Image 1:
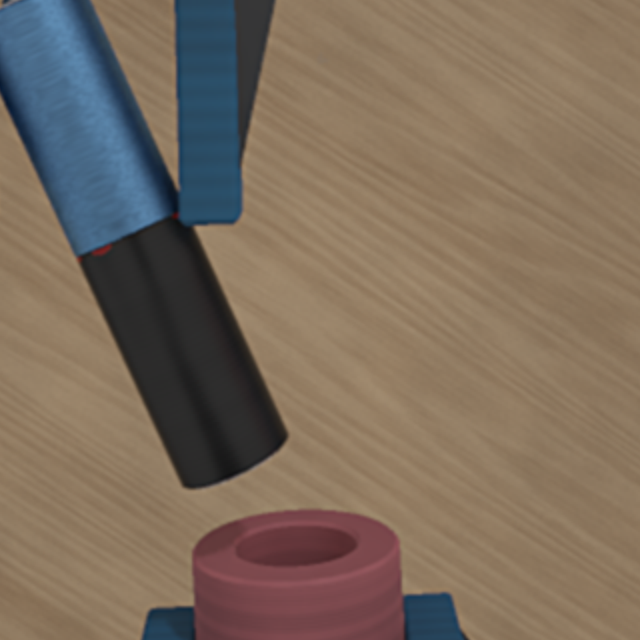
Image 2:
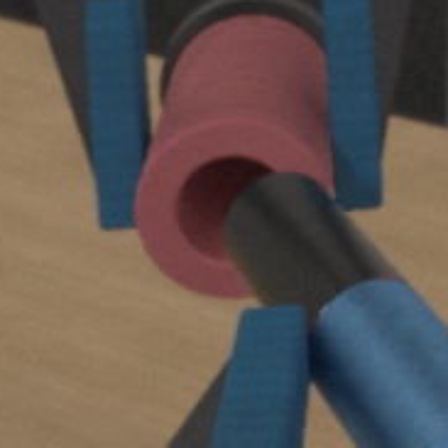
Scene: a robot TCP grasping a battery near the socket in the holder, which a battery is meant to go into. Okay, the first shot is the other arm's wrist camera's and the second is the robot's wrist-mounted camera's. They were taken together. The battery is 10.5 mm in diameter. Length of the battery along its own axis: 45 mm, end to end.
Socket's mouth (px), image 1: [295, 542]
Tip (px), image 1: [237, 462]
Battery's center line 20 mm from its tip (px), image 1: [142, 257]
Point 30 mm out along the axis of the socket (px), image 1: [278, 213]
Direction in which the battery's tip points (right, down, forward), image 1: [0.41, 0.91, 0.06]
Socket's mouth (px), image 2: [233, 211]
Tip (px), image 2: [277, 224]
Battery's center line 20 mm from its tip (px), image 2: [357, 326]
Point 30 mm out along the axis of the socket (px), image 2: [204, 390]
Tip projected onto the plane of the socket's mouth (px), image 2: [281, 183]
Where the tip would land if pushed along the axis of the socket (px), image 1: [242, 554]

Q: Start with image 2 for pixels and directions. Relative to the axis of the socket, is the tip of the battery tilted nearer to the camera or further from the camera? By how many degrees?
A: 4° further

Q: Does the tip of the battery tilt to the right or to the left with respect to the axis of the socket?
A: Left

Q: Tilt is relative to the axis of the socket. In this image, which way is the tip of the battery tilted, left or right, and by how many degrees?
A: Left, 21 degrees

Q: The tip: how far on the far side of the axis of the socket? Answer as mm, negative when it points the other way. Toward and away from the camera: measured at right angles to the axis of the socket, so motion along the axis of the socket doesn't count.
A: -3.3
